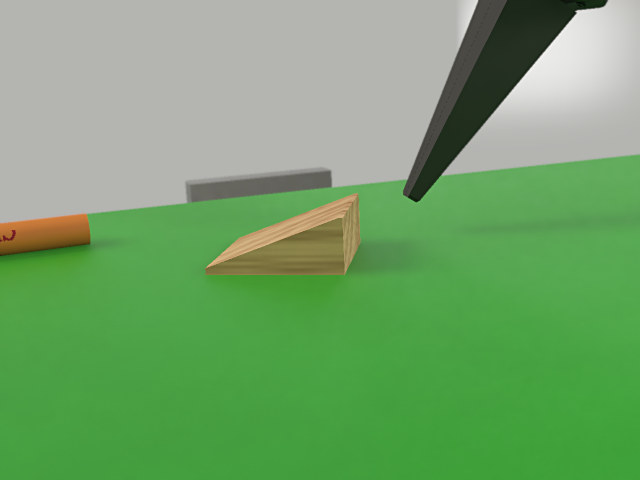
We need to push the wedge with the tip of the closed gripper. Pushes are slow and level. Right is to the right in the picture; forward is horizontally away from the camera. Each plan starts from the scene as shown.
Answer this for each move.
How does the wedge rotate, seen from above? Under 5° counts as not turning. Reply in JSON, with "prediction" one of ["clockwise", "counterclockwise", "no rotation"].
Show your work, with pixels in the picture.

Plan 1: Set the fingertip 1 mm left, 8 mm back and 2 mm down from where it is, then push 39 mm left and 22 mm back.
Center of mass: (303, 239)
Path: (409, 206) to (330, 218)
The line of the push goes through the center of mass.
The fingertip meets that side 39° from head-on, so it slides along it, and the force ends up right of the center of mass.
That turns it counterclockwise.
Answer: {"prediction": "counterclockwise"}

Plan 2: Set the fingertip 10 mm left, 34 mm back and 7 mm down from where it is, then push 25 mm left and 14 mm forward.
Center of mass: (303, 239)
Path: (395, 228) to (339, 225)
Looking along the push, its line passes 24 mm right of the center of mass.
Pushing on the right turns it counterclockwise.
Answer: {"prediction": "counterclockwise"}
